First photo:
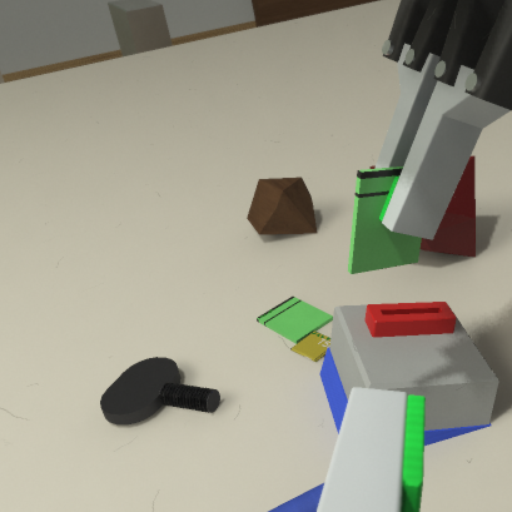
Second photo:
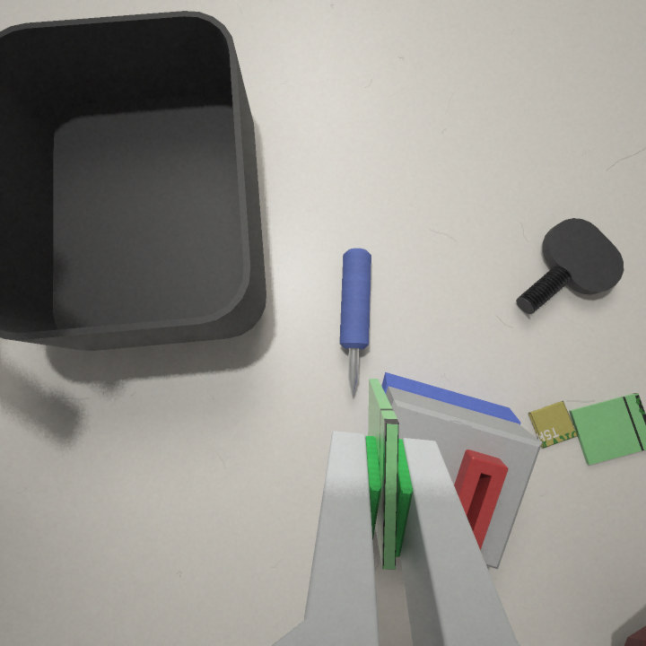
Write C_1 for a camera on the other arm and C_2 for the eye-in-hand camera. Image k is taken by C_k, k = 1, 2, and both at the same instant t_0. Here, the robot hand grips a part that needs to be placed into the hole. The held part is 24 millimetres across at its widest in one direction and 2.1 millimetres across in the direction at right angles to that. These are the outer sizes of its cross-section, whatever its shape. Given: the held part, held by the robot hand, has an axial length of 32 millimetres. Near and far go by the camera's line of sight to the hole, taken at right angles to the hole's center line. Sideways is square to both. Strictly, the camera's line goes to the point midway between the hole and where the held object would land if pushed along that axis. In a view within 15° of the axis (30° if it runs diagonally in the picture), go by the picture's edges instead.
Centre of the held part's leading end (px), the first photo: (383, 267)
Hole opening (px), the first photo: (411, 310)
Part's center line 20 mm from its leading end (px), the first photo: (390, 206)
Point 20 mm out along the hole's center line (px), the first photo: (418, 267)
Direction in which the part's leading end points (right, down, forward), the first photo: [-0.11, 0.92, 0.37]
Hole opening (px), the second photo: (475, 508)
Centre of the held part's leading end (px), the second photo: (372, 429)
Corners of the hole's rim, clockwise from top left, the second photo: (481, 473), (491, 476), (469, 542), (459, 539)
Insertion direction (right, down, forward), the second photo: [0.06, -0.09, 0.99]
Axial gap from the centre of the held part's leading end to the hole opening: 48.1 mm
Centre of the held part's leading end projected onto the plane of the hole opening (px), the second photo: (363, 382)
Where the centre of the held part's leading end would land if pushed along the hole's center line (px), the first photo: (365, 395)
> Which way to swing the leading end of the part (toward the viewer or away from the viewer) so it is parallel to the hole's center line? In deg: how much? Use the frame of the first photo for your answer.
1° away
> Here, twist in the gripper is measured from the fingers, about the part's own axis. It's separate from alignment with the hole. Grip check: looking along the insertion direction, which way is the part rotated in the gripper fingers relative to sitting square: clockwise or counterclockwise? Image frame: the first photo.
Counterclockwise
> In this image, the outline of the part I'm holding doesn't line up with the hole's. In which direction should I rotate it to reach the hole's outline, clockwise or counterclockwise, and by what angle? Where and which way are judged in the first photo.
Clockwise, 15°.
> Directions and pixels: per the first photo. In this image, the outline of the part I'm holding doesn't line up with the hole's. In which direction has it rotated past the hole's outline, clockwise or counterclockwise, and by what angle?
Counterclockwise, 15°.
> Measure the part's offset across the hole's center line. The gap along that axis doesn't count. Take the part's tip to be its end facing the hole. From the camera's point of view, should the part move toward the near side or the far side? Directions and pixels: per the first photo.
Toward the far side.
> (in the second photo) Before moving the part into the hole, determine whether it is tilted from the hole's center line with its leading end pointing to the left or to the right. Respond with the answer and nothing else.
Left
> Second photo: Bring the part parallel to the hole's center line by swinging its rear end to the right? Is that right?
No
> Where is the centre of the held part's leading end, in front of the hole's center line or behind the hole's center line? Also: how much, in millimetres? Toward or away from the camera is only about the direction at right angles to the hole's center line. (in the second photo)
57.6 mm in front
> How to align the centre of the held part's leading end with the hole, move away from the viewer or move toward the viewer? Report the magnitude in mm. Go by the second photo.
57.6 mm away
